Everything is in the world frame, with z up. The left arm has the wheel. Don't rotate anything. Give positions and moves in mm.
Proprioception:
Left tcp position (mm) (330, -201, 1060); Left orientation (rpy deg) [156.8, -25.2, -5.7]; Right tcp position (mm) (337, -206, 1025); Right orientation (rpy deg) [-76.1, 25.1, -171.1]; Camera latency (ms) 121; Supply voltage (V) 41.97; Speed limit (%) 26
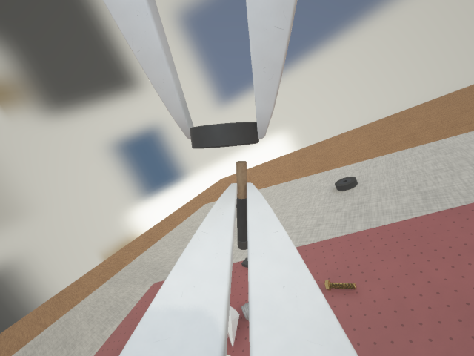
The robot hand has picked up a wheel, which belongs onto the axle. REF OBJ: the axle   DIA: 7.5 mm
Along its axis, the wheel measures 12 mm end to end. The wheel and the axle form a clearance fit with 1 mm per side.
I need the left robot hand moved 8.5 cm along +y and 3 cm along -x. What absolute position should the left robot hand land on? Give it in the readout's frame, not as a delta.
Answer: (300, -116, 1060)
